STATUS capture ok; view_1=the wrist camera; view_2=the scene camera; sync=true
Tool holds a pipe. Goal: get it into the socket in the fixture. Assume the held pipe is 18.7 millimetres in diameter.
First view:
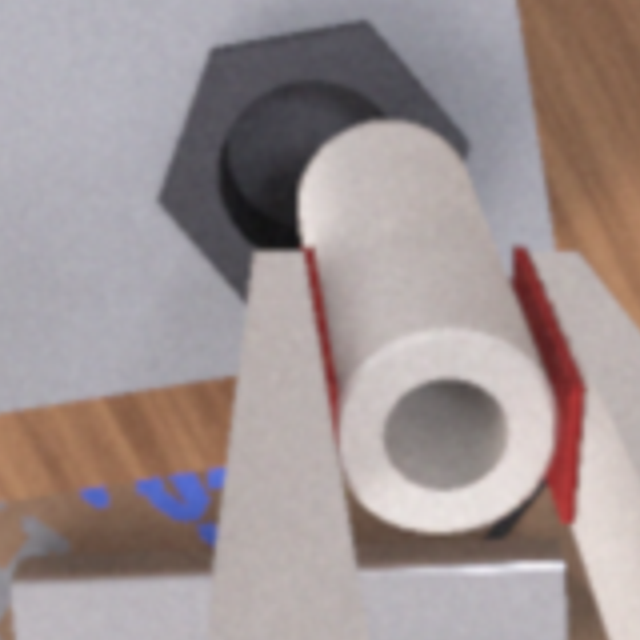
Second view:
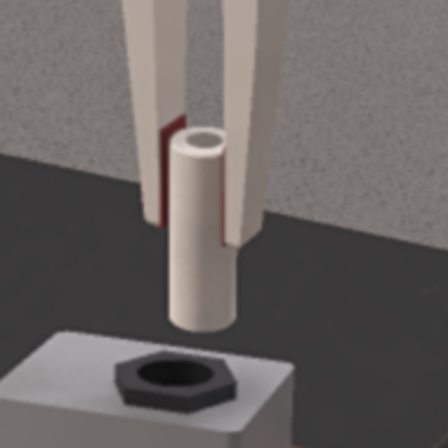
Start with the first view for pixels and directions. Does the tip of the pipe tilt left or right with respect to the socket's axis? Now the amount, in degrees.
left, 4 deg

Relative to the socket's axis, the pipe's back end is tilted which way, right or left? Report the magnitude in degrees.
right, 4 deg

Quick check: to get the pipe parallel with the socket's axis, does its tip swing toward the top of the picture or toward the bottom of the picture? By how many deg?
down, 9 deg

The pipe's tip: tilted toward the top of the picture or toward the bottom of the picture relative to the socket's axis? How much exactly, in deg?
up, 9 deg
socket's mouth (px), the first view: (312, 174)
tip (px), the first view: (385, 203)
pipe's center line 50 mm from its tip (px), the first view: (438, 406)
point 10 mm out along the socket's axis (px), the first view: (311, 190)
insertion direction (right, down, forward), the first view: [0.08, -0.20, 0.98]
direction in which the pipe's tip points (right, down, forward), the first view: [0.01, -0.35, 0.94]
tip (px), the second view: (202, 315)
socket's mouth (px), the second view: (175, 372)
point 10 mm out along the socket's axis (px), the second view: (176, 340)
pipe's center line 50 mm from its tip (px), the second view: (204, 158)
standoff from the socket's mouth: 19.3 mm
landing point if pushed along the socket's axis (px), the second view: (200, 378)
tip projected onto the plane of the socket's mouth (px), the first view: (381, 171)

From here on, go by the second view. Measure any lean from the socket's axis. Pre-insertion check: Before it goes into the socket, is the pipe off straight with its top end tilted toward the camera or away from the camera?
Its top end is tilted 10° toward the camera.

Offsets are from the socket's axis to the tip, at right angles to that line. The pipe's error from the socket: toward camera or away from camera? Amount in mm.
Toward camera, 3.6 mm.

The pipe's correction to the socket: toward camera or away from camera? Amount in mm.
Away from camera, 3.6 mm.
